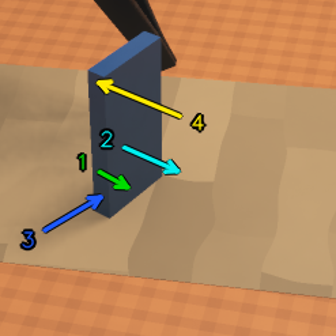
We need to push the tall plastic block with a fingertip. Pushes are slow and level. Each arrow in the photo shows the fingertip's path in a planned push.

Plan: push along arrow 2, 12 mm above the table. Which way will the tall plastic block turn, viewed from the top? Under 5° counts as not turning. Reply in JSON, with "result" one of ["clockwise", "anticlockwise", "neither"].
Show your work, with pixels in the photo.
The push goes from [124, 147] to [177, 171].
In the photo, it goes mostly right.
The center of mass is at [126, 126]. Projected to the push's height, it's at [128, 180].
The push's line passes above the center of mass.
Pushing right, above the center of mass, turns it clockwise.
Answer: {"result": "clockwise"}
